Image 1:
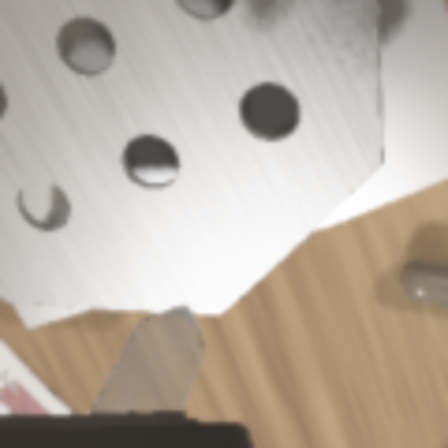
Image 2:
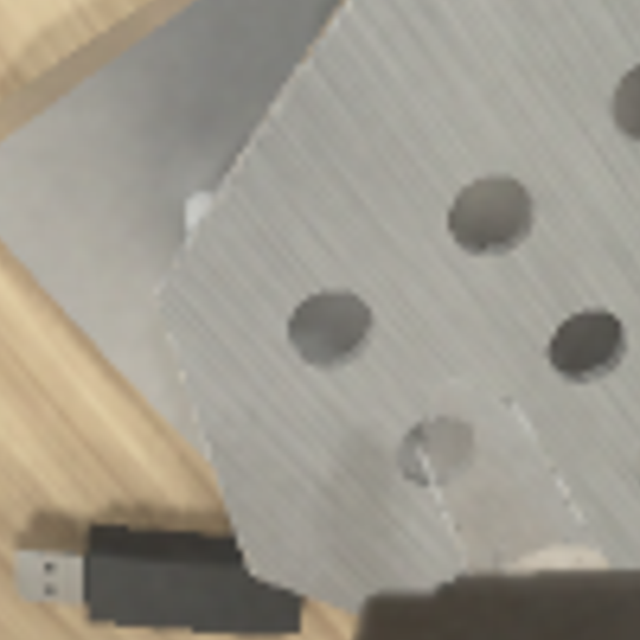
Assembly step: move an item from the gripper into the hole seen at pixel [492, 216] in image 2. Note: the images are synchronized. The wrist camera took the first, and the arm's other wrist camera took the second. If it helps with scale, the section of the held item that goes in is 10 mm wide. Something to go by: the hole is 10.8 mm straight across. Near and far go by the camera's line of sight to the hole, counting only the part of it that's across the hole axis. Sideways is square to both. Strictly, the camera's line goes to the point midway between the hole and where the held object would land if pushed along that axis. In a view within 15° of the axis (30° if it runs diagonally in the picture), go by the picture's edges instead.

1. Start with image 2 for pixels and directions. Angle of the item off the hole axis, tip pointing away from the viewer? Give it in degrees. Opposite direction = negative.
-2
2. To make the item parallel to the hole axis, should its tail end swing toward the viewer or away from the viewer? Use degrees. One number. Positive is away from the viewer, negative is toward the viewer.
-2
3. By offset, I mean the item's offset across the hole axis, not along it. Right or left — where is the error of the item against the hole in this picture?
Left
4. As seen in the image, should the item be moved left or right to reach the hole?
Right
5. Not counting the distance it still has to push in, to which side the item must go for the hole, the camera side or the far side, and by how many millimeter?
To the far side, 8.5 mm.
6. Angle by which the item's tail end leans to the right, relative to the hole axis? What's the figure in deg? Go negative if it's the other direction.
0
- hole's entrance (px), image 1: [150, 162]
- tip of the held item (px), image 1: [183, 311]
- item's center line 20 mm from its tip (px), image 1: [145, 393]
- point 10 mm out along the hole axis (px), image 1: [136, 186]
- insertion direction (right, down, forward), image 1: [0.31, -0.33, 0.89]
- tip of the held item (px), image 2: [449, 389]
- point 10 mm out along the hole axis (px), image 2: [515, 253]
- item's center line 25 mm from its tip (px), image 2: [531, 558]
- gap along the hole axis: 4.01 cm
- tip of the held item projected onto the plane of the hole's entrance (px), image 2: [367, 212]
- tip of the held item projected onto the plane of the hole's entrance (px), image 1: [233, 187]
